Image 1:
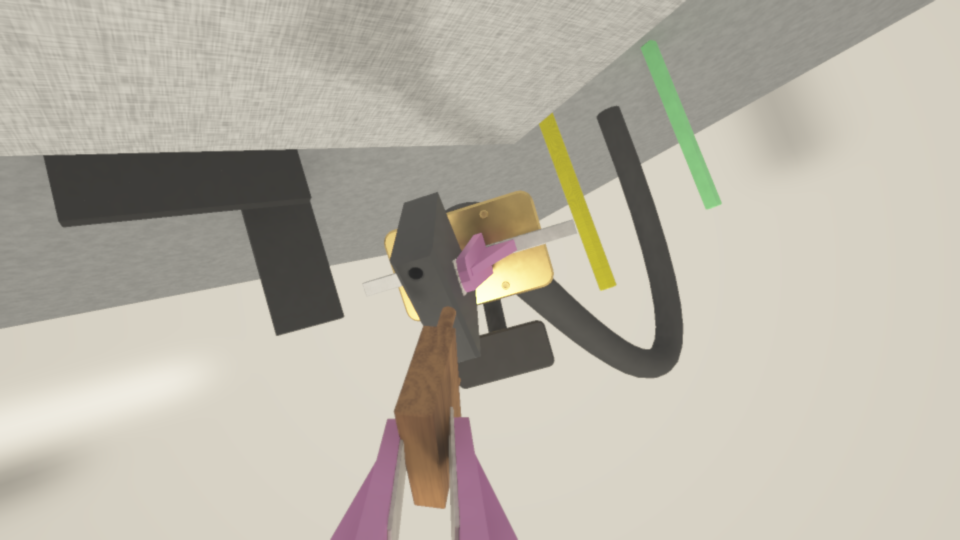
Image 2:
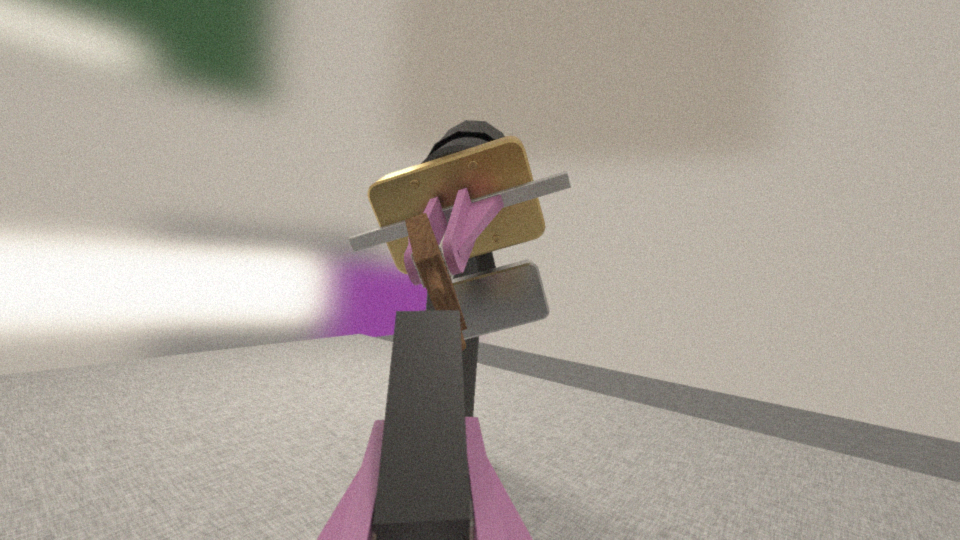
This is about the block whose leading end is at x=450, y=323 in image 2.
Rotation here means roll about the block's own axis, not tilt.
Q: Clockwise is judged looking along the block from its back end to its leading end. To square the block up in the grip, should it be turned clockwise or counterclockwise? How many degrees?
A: 5 deg clockwise

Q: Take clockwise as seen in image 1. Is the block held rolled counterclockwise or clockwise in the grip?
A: Counterclockwise
